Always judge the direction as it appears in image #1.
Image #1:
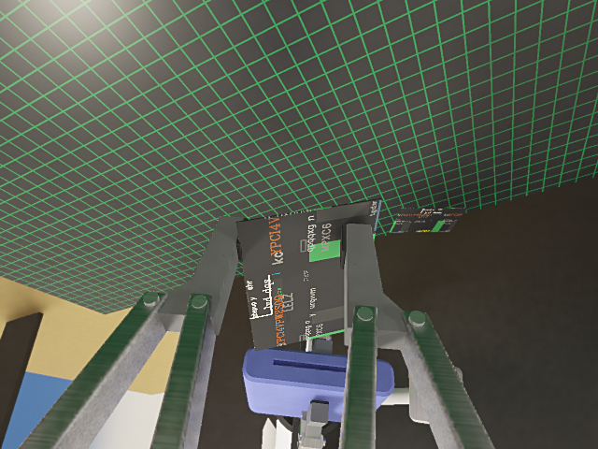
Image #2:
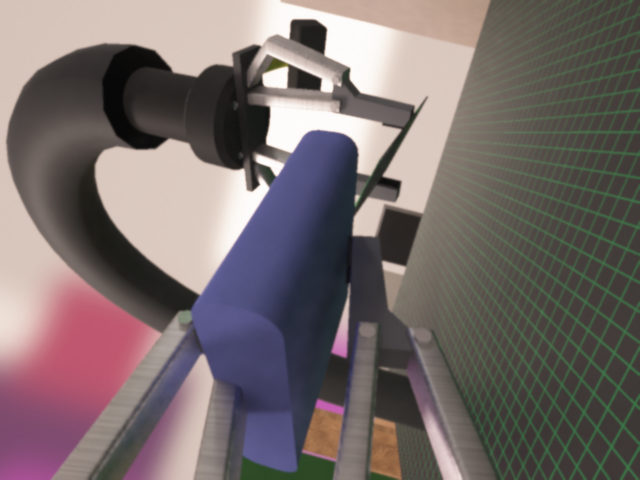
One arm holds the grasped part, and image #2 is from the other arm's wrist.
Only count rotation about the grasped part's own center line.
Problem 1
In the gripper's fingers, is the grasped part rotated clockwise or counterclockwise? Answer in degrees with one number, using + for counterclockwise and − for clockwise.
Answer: 19

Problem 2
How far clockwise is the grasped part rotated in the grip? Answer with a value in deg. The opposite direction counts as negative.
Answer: -19
